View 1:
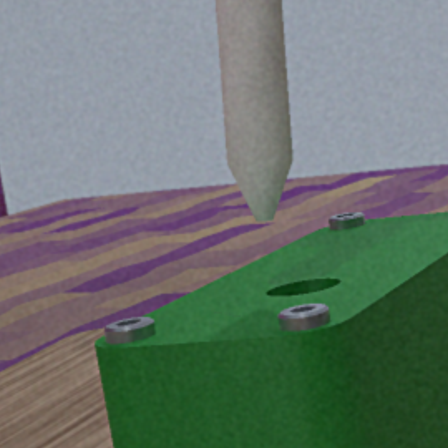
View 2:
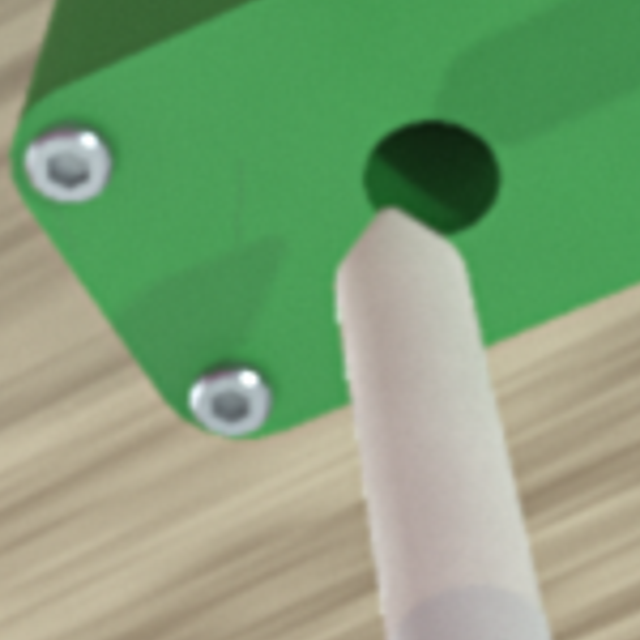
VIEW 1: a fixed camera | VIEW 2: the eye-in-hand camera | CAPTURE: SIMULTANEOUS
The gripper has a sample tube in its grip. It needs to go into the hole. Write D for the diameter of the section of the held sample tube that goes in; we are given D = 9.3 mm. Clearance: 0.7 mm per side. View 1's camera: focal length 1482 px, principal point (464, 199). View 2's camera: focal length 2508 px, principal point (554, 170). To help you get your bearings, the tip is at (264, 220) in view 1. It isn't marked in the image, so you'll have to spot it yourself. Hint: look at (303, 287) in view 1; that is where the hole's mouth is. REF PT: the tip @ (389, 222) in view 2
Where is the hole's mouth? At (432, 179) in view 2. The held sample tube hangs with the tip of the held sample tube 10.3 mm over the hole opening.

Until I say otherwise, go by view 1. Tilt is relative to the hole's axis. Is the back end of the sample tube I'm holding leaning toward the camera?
No.

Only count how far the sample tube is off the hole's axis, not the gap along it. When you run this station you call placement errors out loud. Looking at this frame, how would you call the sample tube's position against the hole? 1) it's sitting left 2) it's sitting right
1

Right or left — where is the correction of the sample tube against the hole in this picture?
Right
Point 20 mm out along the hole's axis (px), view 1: (281, 149)
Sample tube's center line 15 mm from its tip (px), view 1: (256, 115)
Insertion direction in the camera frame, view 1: [0.14, 0.98, 0.14]
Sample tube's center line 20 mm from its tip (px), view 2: (418, 377)
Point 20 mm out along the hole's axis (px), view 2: (429, 325)
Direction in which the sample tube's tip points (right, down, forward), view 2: [-0.15, -0.50, 0.85]
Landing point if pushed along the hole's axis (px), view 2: (393, 151)
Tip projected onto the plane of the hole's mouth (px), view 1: (276, 291)
